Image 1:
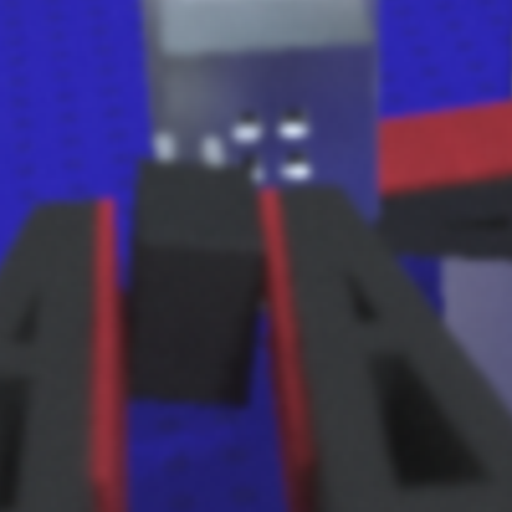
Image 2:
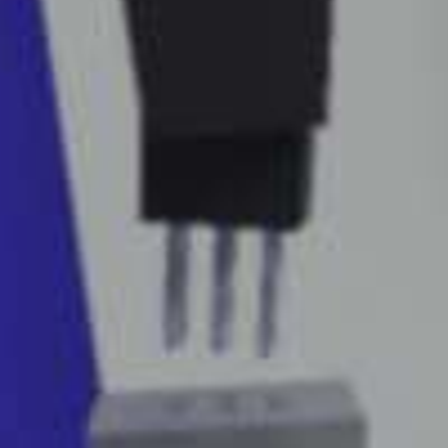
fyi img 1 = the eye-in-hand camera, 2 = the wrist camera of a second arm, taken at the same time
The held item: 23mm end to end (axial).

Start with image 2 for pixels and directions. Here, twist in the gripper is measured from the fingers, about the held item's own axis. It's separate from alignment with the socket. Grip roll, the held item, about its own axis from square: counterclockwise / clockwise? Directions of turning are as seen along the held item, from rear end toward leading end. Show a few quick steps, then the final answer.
Across its leading end, its midline runs from [168, 344] to [274, 352]
Square in the fingers, that would run from [167, 346] to [275, 351]
So it's rolled about 9° clockwise
=> Clockwise

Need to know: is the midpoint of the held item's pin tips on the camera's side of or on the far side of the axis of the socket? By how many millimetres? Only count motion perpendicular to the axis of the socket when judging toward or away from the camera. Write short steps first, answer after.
Image 2: leading end at [221, 348], socket at [225, 404]
Image 1: leading end at [181, 188], socket at [272, 164]
Let g be the gap along the axis, d the offset away from image 2's camera, and s the offset to the right in image 2
s ≈ 0.0 mm
In image 2 it looks 4.1 mm out along the axis: 0.98 g + 0.18 d = 4.1
In image 1 it looks -6.9 mm across the axis (right is positive): -0.99 d + 0.1 s = -6.9
Solving: g = 2.9 mm, d = 7.0 mm
=> 7.0 mm to the far side

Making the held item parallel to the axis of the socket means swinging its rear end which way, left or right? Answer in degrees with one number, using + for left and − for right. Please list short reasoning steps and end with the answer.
Leading end at [221, 348]
10 mm back along its center line: [227, 208]
If it were straight, that would be at [212, 208]
The difference has a component of 14.8 px right
At about 13.84 px/mm, that's 14.8 / 13.84 = 1.1 mm
Its rear end leans asin(1.1 / 10) = 6° that way, so its leading end points left
=> 6

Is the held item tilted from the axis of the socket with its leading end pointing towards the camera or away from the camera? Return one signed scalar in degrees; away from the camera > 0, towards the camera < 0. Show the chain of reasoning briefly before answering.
If it were straight, the held item would be seen about 81° from end-on
It's seen about 80° from end-on
Its rear end leans 81 - 80 = 1° towards the camera, so its leading end points away from the camera
=> 1

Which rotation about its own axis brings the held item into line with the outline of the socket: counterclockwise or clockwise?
Counterclockwise

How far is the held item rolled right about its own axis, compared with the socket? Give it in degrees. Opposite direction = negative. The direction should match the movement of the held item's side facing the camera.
-9

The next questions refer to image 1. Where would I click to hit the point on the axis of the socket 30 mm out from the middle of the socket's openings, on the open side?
[306, 392]

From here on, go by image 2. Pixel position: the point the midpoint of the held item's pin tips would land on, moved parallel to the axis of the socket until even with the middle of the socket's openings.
[223, 387]

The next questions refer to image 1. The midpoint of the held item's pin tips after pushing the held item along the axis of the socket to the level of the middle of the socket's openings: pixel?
[180, 170]

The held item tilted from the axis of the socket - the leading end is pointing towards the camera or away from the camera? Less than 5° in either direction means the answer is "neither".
Away
